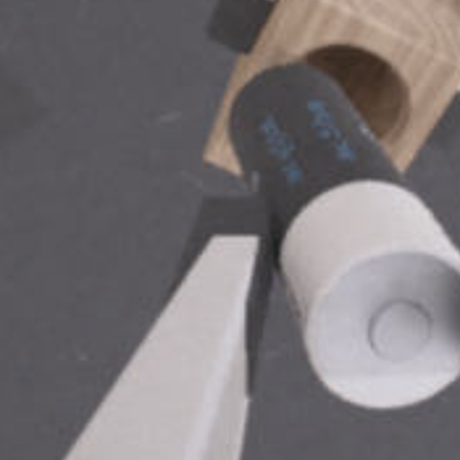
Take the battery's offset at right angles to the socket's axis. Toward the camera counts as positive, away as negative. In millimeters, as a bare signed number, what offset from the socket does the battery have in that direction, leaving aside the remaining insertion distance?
-1.8

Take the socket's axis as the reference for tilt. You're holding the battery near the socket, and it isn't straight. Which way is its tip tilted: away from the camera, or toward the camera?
away

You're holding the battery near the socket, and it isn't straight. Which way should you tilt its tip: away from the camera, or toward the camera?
toward

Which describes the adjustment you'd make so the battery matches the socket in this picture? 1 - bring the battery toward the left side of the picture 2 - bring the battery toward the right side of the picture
2

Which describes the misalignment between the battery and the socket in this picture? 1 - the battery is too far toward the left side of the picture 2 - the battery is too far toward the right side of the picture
1

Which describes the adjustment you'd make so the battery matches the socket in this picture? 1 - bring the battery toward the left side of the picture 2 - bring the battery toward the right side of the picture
2

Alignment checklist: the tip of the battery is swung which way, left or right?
left
